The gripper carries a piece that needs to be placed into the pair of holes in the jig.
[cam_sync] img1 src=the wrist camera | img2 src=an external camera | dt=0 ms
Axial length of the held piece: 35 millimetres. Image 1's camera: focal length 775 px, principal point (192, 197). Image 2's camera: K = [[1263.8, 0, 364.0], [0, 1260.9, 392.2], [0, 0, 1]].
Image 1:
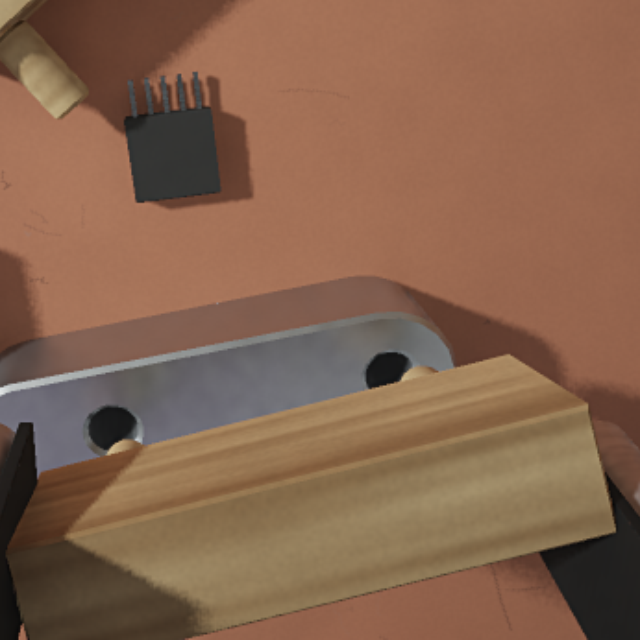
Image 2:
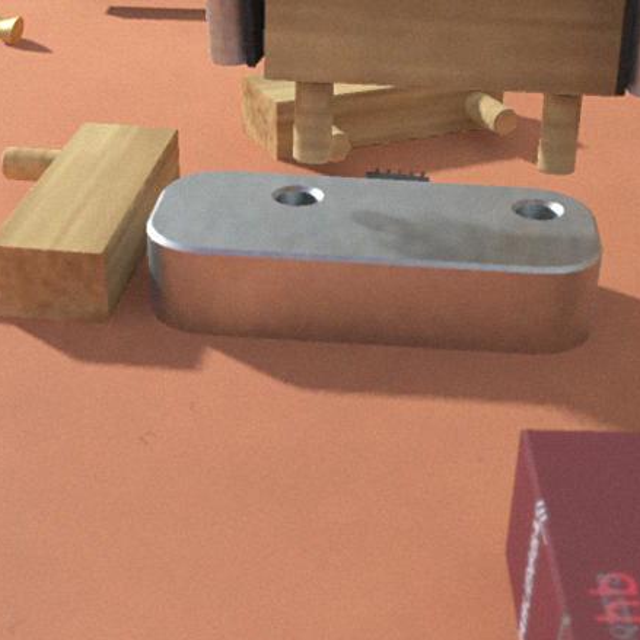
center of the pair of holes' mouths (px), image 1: (252, 404)
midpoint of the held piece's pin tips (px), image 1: (274, 424)
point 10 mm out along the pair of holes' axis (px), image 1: (260, 441)
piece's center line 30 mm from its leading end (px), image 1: (304, 521)
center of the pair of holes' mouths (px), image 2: (417, 202)
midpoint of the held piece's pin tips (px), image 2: (434, 166)
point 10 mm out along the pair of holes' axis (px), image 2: (420, 150)
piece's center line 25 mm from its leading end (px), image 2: (443, 21)
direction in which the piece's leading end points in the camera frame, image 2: [-0.05, 0.94, 0.34]
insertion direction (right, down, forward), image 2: [-0.04, 0.85, 0.53]
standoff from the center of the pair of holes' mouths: 7.0 mm
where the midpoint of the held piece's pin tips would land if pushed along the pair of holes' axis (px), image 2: (431, 202)
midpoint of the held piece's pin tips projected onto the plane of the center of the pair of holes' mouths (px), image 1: (268, 399)

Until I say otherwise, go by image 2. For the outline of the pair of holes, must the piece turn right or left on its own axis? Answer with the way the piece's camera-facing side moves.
left

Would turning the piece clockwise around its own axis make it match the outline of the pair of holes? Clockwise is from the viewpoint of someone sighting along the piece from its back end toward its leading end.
yes

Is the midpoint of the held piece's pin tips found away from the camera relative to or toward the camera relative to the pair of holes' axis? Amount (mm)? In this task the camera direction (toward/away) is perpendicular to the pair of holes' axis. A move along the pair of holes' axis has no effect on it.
away, 0.3 mm

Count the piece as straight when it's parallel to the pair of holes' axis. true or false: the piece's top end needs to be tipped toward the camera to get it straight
true

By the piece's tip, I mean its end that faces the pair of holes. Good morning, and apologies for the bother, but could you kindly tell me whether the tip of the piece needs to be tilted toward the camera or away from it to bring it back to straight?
Away

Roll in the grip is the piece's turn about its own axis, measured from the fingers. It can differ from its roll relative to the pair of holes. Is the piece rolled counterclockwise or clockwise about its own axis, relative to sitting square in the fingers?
counterclockwise

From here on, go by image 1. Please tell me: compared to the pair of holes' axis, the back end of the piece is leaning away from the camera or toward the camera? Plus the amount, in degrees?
toward, 12 degrees

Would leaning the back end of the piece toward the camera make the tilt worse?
Yes
